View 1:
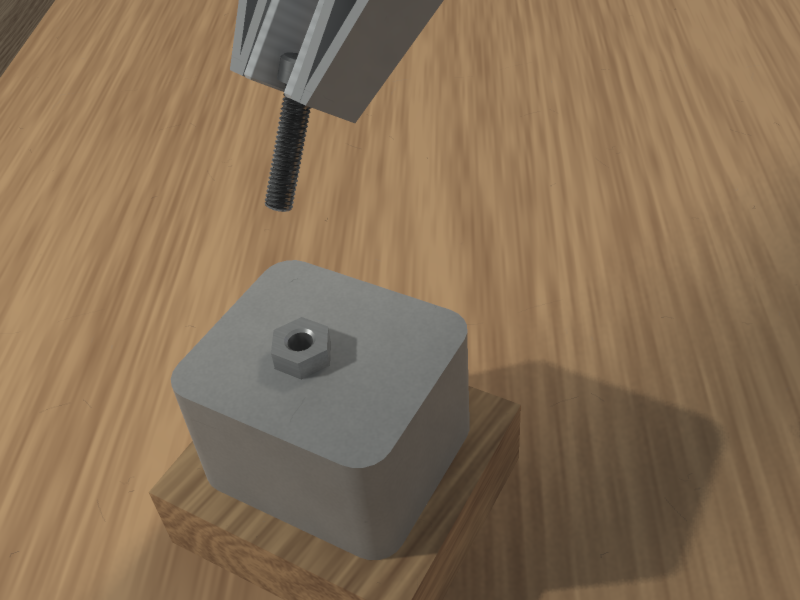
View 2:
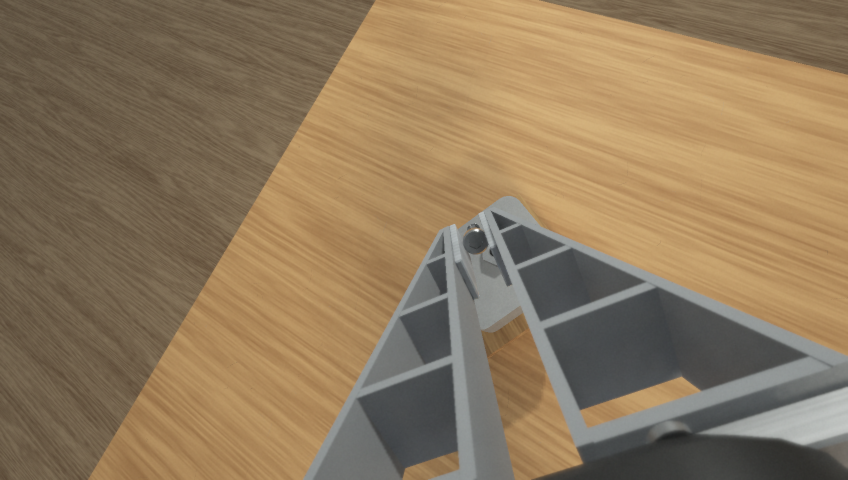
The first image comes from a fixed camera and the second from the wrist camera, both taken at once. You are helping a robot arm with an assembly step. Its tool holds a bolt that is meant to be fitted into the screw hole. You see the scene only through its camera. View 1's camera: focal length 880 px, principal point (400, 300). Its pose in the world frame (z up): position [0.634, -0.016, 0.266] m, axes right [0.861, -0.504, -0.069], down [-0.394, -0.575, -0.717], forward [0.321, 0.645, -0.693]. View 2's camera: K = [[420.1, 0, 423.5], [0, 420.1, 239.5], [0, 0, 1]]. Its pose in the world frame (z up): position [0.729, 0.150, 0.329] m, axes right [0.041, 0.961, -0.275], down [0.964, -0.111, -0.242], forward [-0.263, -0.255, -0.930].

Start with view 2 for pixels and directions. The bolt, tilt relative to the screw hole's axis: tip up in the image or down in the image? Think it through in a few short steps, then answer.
Tip at (473, 230)
30 mm back along its center line: (475, 241)
If it were straight, that would be at (460, 208)
The difference has a component of 32.3 px down in the image
At about 2.64 px/mm, that's 32.3 / 2.64 = 12.2 mm
Its top leans asin(12.2 / 30) = 24° that way, so its tip points up in the image
Answer: up
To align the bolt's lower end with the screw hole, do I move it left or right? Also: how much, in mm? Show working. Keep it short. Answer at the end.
Tip at (473, 230), screw hole at (495, 250)
Gap along the axis ≈ 43.5 mm
Pushed straight in, it lands at (487, 251)
Its miss has a component of 7.7 px left
Scale that way ≈ 1.91 px/mm
Offset = 7.7 / 1.91 = 4.0 mm
Answer: 4.0 mm right
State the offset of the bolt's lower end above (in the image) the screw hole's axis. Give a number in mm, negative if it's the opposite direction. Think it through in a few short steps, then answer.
Tip at (473, 230), screw hole at (495, 250)
Gap along the axis ≈ 43.5 mm
Pushed straight in, it lands at (487, 251)
Its miss has a component of 0.9 px down in the image
Scale that way ≈ 1.85 px/mm
Offset = 0.9 / 1.85 = 0.5 mm
Answer: -0.5
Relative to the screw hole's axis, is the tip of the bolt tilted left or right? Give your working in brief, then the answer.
Tip at (473, 230)
30 mm back along its center line: (475, 241)
If it were straight, that would be at (460, 208)
The difference has a component of 12.9 px right
At about 2.73 px/mm, that's 12.9 / 2.73 = 4.7 mm
Its top leans asin(4.7 / 30) = 9° that way, so its tip points left
Answer: left
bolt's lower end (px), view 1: (278, 206)
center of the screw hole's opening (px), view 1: (299, 339)
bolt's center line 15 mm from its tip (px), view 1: (290, 136)
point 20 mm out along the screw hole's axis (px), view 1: (286, 279)
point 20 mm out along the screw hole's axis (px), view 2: (490, 241)
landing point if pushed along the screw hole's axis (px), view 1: (308, 349)
